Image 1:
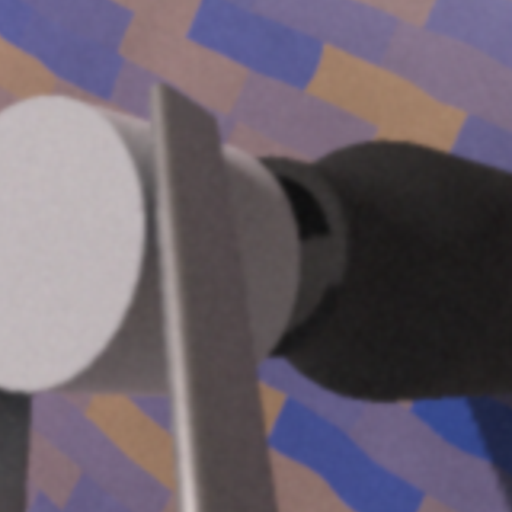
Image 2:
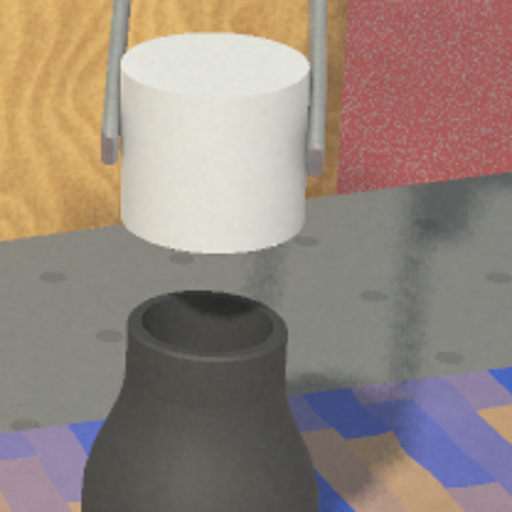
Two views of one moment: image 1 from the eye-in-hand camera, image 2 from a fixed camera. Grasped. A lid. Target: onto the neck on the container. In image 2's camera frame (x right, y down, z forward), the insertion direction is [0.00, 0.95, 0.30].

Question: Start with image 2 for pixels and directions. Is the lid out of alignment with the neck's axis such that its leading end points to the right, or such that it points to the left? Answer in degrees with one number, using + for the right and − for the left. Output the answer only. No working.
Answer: 1.4
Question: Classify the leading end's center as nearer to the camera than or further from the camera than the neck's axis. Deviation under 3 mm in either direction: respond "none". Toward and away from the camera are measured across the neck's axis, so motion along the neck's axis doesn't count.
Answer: further
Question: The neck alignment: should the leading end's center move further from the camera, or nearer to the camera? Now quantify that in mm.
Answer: nearer, 5 mm
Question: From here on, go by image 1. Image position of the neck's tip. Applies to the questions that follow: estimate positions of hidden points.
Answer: (262, 255)
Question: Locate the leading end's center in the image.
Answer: (192, 269)
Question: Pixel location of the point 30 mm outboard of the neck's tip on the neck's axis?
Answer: (133, 238)
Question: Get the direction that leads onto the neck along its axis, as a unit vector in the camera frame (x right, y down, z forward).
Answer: [0.68, 0.22, 0.70]
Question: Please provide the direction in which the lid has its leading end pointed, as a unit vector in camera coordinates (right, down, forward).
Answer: [0.67, 0.25, 0.70]
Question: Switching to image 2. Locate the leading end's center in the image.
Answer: (211, 216)
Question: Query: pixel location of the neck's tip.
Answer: (207, 322)
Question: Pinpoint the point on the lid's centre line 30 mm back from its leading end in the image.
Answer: (214, 72)
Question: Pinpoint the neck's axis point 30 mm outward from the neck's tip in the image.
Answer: (213, 180)
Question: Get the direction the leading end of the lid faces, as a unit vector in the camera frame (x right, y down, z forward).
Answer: [0.03, 0.95, 0.31]
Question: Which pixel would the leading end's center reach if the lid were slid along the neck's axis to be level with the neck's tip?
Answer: (207, 312)
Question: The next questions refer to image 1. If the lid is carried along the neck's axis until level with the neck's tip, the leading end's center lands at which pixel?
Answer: (276, 278)
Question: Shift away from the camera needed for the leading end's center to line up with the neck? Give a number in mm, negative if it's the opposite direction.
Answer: 3
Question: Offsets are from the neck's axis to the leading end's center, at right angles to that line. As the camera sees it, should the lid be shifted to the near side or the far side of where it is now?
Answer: the far side
